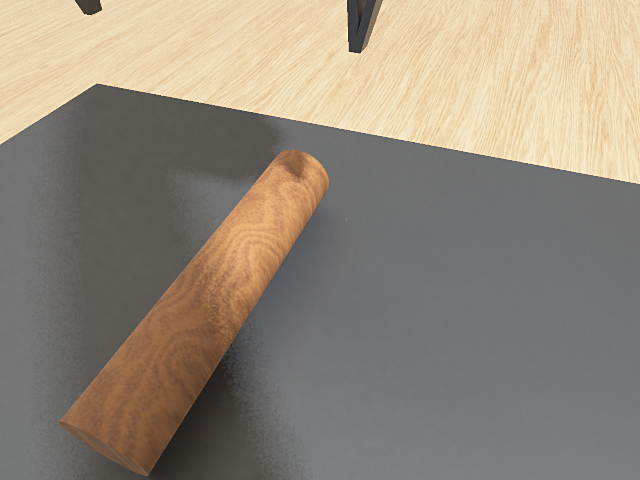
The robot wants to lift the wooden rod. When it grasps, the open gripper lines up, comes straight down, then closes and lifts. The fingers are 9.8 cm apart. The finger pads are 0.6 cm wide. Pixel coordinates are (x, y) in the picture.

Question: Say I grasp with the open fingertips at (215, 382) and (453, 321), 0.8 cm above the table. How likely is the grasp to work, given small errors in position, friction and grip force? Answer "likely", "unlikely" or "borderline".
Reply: unlikely
